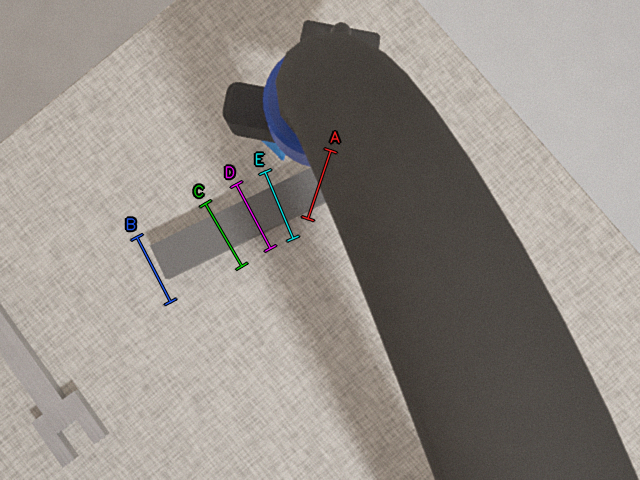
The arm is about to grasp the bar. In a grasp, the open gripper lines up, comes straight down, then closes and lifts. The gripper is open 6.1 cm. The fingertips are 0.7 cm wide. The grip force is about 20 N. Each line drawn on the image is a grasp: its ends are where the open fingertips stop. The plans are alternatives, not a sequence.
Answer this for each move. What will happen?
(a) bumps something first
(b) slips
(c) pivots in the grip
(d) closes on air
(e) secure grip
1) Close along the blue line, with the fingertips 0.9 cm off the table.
d
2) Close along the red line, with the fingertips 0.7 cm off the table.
b
